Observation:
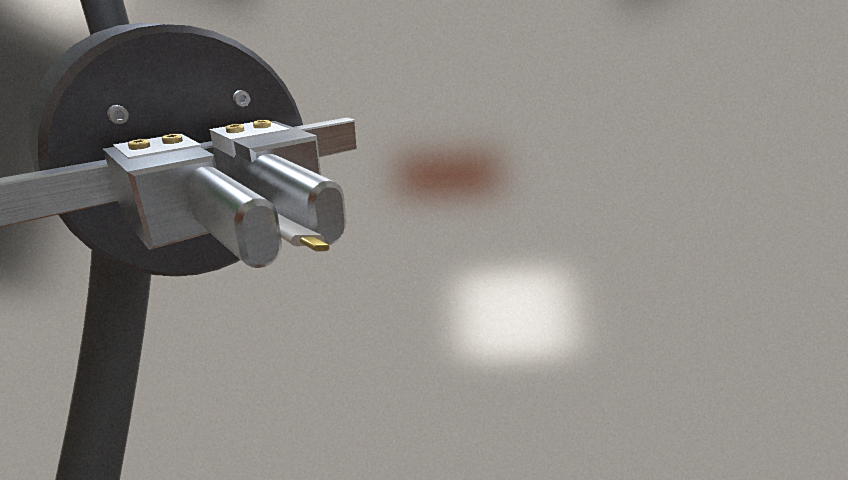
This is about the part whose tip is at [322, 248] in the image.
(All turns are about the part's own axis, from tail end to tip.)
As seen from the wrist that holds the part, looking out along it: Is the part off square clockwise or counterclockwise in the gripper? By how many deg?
Counterclockwise, 17°
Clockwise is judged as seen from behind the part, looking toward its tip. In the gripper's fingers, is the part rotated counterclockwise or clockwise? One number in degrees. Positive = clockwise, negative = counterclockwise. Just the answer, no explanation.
-17
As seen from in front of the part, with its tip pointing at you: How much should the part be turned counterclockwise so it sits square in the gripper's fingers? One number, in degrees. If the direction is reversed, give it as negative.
17
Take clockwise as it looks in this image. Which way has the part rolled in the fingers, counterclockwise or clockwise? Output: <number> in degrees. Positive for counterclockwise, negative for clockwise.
-17
